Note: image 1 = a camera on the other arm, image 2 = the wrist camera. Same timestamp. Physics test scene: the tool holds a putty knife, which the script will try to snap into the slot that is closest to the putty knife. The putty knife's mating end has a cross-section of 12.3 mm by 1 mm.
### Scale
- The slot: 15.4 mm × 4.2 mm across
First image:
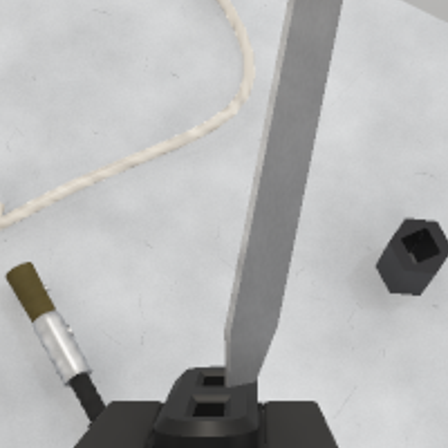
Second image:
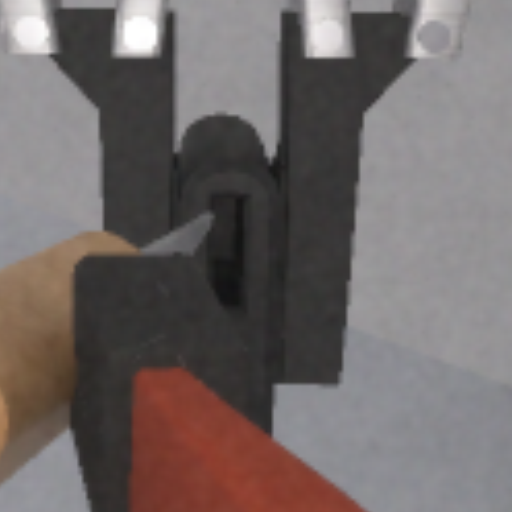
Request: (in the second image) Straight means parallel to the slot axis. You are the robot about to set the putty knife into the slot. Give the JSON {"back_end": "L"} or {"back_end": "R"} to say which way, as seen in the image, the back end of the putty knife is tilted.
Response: {"back_end": "L"}
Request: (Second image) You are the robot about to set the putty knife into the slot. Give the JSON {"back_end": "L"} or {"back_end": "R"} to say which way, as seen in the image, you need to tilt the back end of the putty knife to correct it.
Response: {"back_end": "R"}
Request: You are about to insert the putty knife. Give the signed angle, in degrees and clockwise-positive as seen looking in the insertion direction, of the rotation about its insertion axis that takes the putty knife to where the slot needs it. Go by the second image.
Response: -31.7°
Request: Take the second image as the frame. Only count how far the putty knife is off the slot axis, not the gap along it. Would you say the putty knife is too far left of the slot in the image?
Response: Yes
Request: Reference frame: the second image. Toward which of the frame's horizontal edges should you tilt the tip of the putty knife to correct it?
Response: Toward the top edge
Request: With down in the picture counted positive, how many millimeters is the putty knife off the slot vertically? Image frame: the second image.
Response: -1.9 mm
